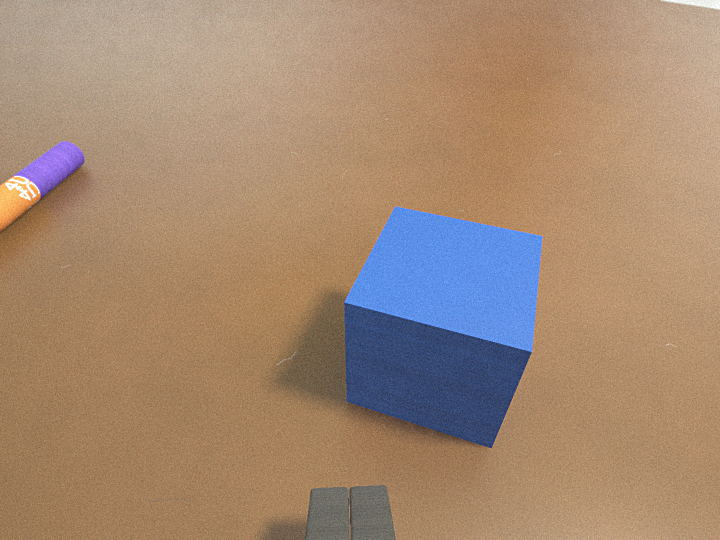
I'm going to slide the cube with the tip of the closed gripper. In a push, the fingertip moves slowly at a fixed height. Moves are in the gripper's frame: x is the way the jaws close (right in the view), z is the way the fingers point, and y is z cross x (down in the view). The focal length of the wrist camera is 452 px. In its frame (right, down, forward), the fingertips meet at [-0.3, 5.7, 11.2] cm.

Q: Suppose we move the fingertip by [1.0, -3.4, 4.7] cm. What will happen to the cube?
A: It slides, and turns clockwise by about 30° (seen from above).

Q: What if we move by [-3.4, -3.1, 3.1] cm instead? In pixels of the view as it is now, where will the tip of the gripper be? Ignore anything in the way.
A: [232, 347]
